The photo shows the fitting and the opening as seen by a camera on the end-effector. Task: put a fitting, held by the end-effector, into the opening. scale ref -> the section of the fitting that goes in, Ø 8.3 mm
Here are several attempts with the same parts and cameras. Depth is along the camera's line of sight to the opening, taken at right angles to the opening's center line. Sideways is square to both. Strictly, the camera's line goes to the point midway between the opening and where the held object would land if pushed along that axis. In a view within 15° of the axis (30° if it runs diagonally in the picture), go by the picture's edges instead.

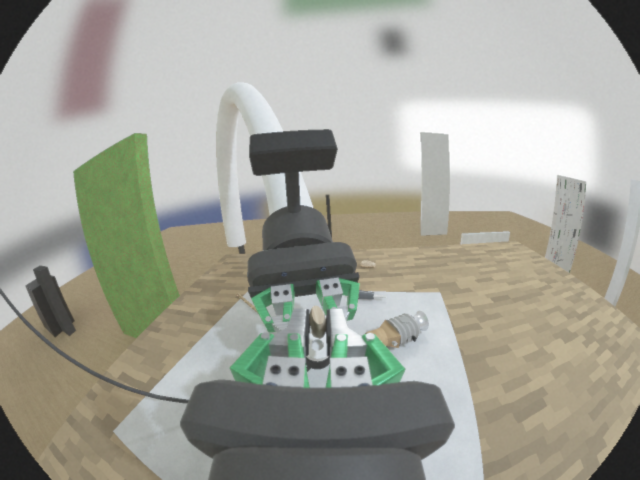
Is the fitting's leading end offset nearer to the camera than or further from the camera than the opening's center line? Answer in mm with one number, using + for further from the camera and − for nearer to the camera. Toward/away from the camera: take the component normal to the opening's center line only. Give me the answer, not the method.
2.5

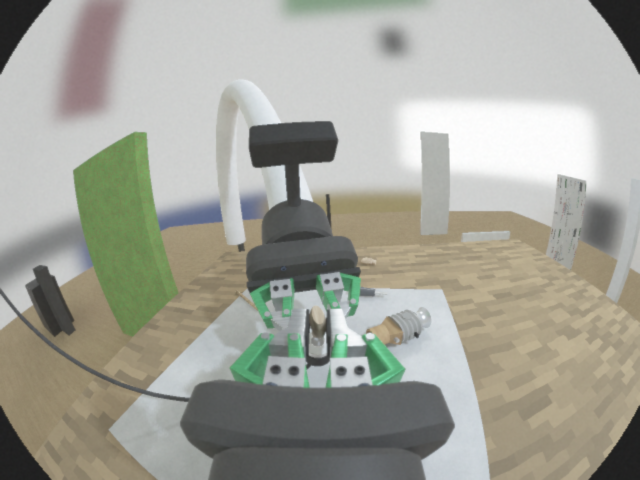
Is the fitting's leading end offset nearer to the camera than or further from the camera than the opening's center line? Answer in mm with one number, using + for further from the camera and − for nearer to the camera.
2.0

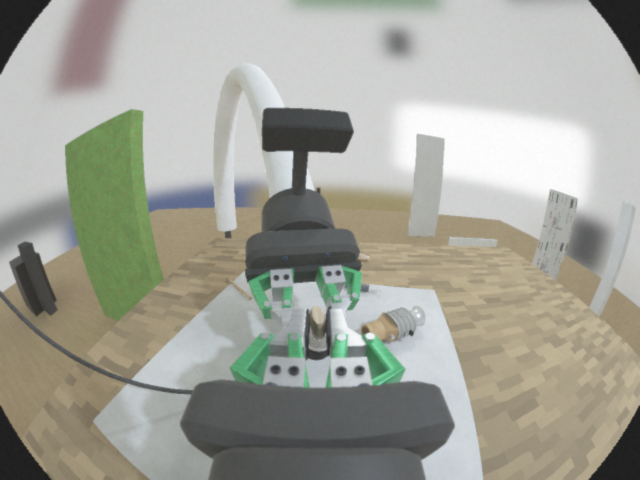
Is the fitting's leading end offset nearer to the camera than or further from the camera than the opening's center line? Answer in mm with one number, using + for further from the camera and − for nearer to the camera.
-0.8

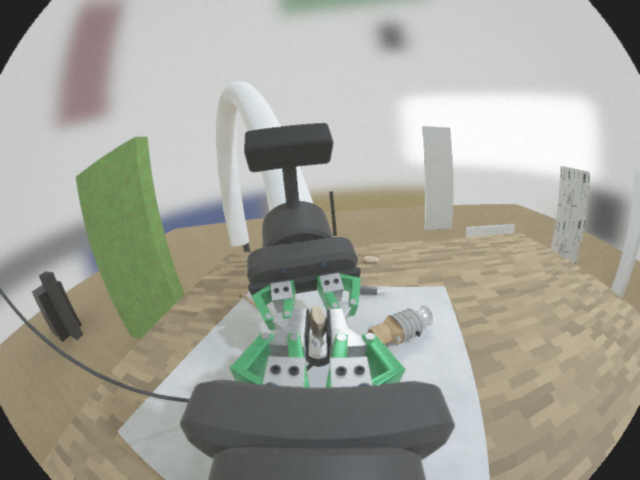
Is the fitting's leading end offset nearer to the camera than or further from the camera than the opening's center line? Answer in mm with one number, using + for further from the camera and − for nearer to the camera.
1.7

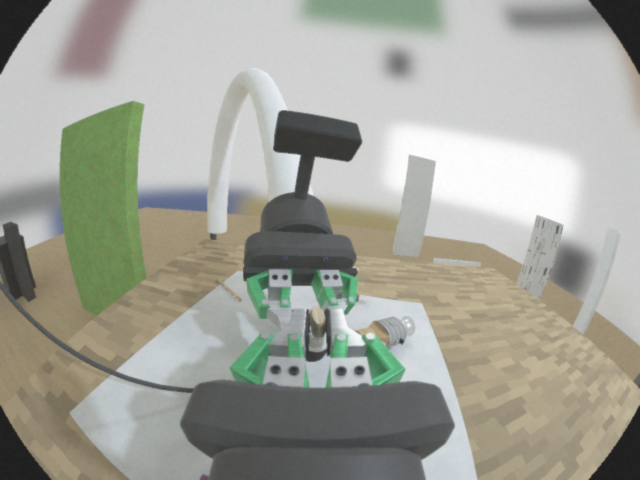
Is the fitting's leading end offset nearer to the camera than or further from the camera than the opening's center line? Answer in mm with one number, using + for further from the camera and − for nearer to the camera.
-0.3

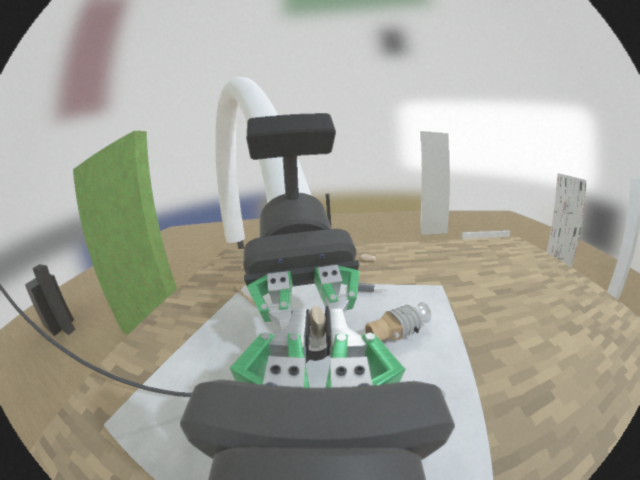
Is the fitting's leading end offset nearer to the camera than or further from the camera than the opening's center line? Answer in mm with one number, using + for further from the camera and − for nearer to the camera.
-0.9
